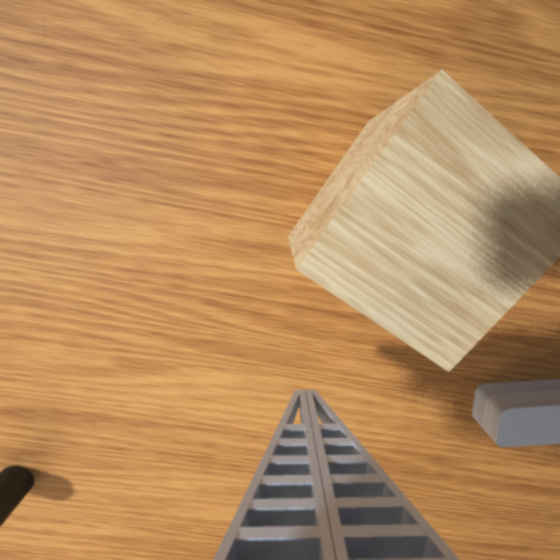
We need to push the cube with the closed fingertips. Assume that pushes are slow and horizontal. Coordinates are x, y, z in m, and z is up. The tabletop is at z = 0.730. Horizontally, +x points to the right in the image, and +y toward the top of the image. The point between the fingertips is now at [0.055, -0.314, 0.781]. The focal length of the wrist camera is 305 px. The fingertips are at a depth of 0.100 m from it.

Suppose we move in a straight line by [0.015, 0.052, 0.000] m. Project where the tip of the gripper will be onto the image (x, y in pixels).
[362, 236]

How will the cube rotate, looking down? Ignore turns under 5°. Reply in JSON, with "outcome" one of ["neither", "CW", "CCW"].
{"outcome": "CW"}
